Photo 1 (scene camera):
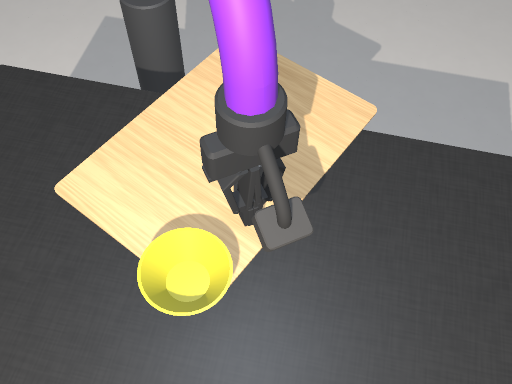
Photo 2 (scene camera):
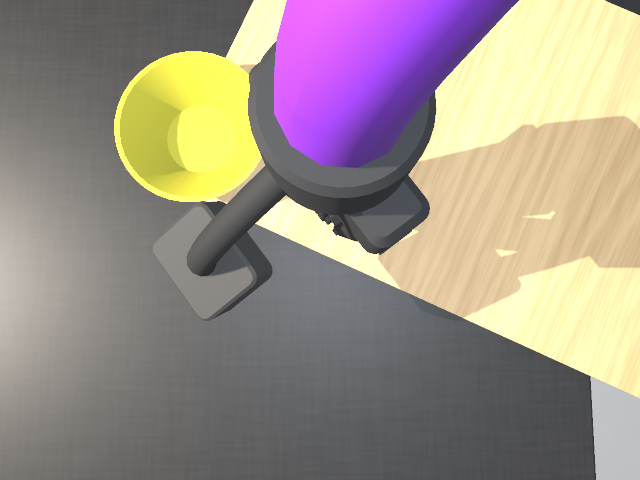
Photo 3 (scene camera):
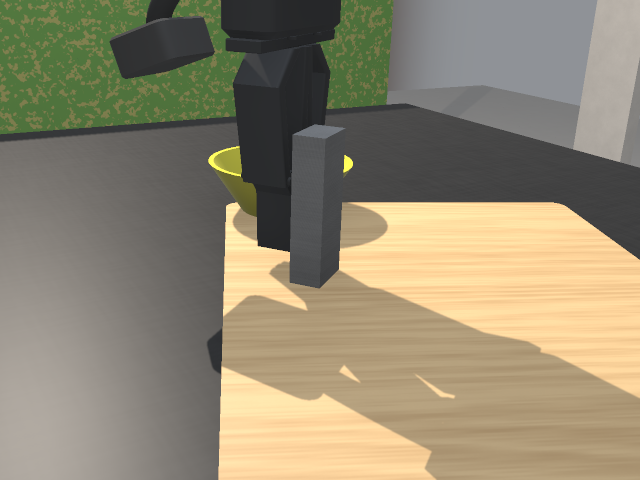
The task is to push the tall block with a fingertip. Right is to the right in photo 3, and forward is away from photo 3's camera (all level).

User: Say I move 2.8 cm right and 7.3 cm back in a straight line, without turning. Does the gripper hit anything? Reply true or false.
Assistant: true
